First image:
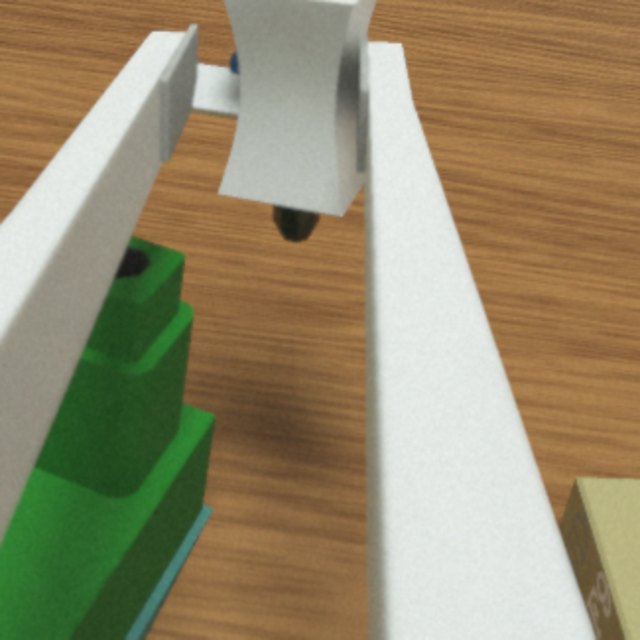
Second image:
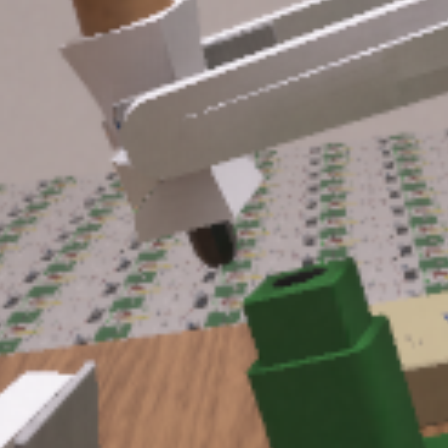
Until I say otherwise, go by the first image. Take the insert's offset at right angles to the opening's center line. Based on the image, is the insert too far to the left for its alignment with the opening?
No

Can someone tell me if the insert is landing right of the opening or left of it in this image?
It's landing right of it.

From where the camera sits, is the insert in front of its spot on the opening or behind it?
behind

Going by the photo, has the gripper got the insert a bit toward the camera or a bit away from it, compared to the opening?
A bit away from the camera, 9 mm.

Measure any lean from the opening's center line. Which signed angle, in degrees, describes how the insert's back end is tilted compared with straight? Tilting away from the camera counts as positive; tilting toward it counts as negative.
+3°

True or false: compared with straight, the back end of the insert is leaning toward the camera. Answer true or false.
false

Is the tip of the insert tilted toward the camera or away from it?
toward

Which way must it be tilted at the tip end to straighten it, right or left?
left

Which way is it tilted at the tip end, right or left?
right
